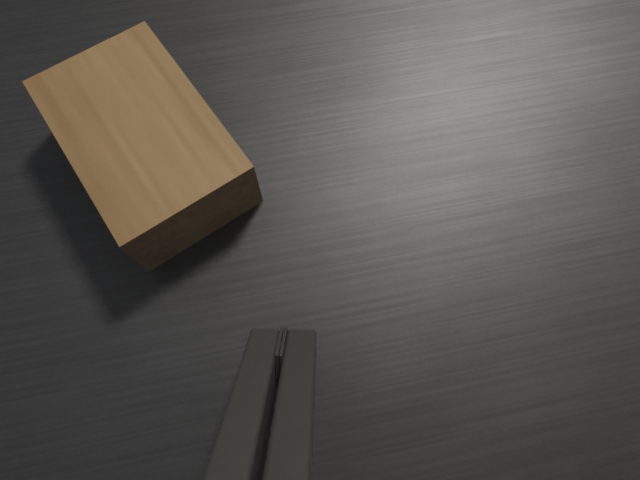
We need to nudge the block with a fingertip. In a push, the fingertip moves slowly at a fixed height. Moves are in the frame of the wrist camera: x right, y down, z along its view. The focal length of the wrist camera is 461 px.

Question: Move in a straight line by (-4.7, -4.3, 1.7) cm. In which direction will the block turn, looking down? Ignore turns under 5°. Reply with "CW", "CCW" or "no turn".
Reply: CW

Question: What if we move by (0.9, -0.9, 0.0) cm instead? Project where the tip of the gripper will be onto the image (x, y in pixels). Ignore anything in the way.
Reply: (320, 310)

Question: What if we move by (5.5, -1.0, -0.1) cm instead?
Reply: (494, 305)

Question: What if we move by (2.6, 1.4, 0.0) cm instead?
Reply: (384, 398)

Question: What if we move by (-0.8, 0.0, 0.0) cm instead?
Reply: (253, 344)

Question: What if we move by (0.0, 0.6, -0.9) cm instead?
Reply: (281, 377)

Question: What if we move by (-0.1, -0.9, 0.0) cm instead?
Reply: (278, 310)
